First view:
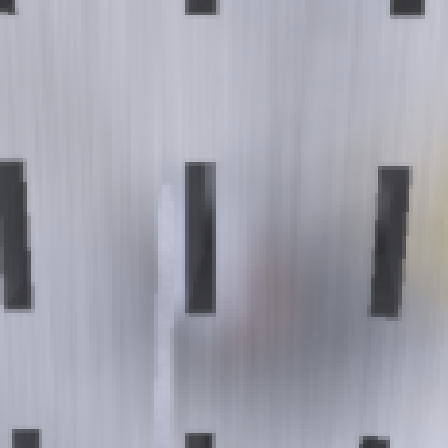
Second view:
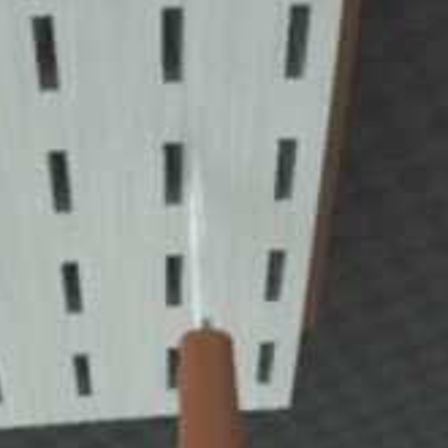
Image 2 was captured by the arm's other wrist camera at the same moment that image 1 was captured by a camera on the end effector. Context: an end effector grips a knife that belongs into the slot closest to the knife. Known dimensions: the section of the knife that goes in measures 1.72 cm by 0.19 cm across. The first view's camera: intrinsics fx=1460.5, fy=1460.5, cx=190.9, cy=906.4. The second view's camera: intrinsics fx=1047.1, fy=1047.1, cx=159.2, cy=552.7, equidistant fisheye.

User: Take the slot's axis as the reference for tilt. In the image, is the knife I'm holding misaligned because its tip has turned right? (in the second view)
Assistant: Yes
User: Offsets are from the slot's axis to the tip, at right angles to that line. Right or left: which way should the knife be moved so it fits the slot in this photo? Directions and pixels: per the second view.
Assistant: left
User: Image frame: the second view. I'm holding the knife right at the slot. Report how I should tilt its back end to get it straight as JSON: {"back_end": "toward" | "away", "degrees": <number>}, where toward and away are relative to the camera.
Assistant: {"back_end": "away", "degrees": 16}
